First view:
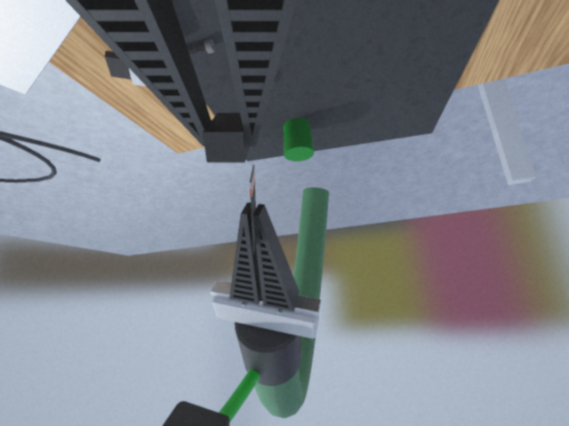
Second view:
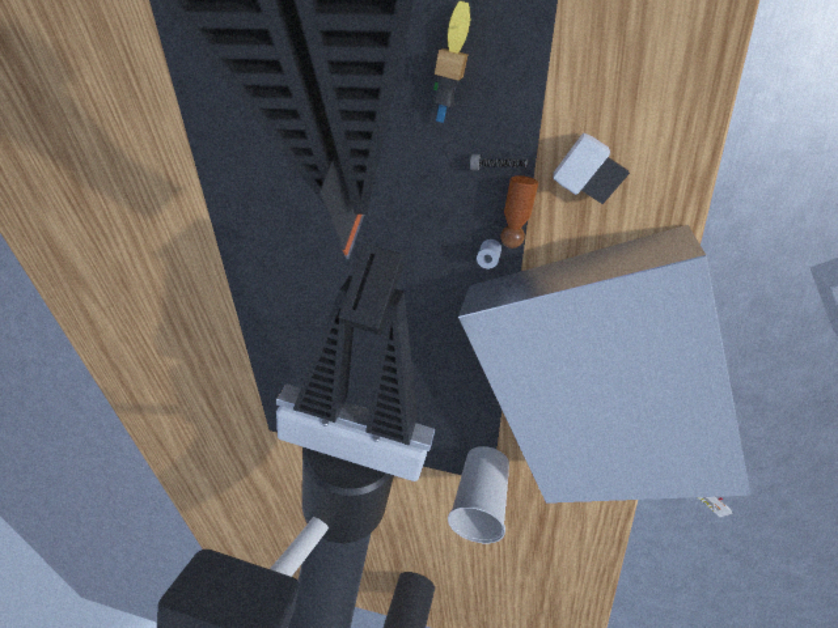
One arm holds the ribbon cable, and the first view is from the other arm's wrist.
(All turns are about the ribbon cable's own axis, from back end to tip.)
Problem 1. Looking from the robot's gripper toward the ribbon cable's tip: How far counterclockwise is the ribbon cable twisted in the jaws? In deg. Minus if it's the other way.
-15
